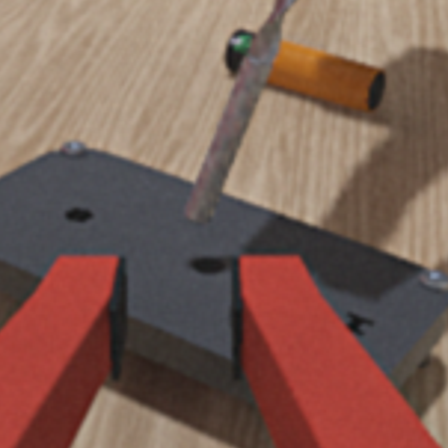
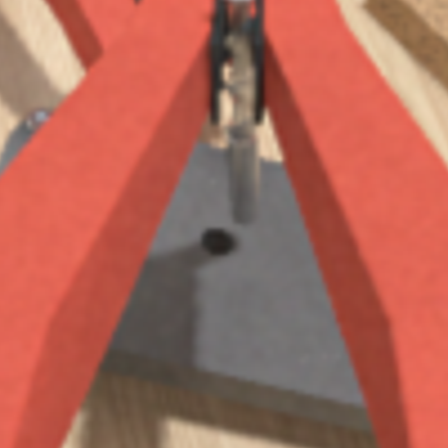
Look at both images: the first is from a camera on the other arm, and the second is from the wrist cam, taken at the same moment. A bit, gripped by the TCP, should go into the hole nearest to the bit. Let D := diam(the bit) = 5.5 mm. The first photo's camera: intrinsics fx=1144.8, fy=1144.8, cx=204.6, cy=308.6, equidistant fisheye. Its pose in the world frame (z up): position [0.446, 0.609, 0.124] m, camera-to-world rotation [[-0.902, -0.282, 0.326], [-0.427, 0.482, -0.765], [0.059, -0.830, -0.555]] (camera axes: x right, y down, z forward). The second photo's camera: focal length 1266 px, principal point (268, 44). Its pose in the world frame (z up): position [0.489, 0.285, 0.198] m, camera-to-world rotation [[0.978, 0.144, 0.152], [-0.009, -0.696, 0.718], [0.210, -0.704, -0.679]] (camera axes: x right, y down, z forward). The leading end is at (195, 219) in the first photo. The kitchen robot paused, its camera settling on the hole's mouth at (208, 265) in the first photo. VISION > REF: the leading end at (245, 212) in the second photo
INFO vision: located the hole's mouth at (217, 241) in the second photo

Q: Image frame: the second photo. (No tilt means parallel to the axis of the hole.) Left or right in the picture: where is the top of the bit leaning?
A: Left
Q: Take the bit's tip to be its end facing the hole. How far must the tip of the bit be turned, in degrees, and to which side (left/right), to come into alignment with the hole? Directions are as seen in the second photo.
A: 8.1 degrees, left
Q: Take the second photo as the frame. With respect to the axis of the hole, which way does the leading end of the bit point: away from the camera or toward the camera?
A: away
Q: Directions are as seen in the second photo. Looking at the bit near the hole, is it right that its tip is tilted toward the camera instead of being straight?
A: No
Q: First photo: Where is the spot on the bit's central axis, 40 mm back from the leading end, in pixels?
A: (271, 28)
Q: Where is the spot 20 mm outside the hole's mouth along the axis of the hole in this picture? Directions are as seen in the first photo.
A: (214, 175)
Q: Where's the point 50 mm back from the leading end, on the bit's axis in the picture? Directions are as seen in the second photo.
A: (239, 81)
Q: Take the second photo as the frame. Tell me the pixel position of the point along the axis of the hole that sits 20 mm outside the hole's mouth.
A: (238, 175)
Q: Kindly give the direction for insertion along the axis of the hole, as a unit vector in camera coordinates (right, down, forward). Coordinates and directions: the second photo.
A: [-0.21, 0.70, 0.68]
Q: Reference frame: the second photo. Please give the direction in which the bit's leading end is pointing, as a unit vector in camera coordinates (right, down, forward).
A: [0.00, 0.51, 0.86]
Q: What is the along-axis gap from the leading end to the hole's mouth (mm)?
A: 9.6 mm
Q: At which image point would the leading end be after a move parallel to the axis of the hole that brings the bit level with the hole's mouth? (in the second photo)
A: (235, 243)
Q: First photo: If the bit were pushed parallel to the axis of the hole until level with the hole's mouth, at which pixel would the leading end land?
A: (193, 261)
